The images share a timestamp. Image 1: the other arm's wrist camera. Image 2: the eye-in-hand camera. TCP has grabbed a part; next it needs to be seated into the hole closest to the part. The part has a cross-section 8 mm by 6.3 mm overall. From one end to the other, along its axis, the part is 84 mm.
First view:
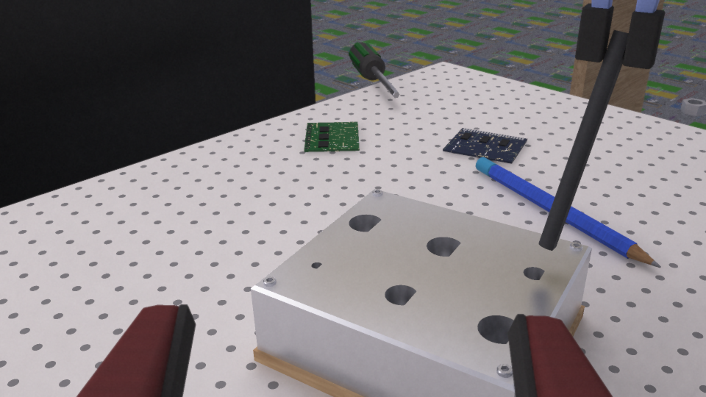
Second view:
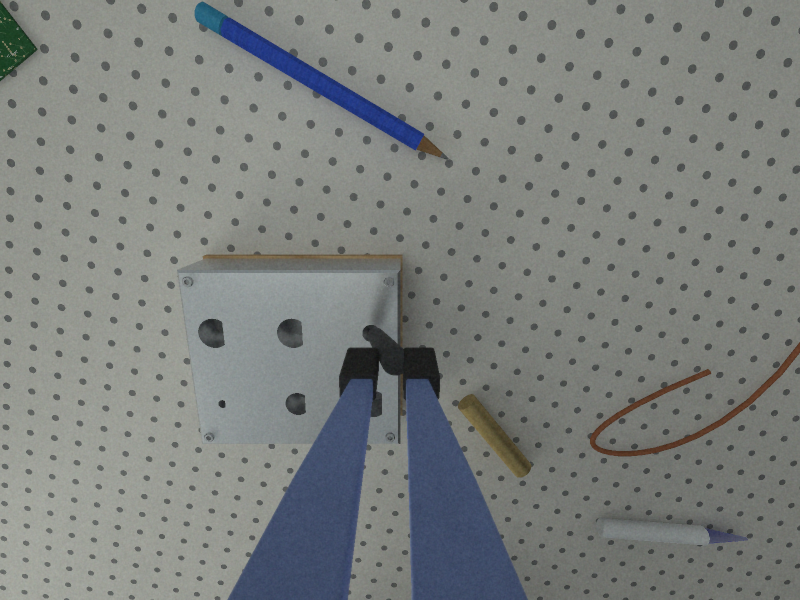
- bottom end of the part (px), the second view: (375, 335)
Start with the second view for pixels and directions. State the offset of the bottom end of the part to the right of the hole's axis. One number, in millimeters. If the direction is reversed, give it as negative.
+2
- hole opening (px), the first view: (535, 273)
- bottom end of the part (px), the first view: (548, 246)
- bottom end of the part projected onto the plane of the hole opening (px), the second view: (377, 327)
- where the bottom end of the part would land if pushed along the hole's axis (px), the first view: (544, 271)
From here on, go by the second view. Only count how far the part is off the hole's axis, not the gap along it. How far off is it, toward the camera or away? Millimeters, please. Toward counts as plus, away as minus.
+4 mm
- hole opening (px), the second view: (371, 333)
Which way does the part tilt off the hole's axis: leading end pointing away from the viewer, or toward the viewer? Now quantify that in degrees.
away, 17°
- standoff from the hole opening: 12 mm
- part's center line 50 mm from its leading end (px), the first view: (592, 125)
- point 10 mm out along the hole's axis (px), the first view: (538, 252)
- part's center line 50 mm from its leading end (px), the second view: (385, 347)
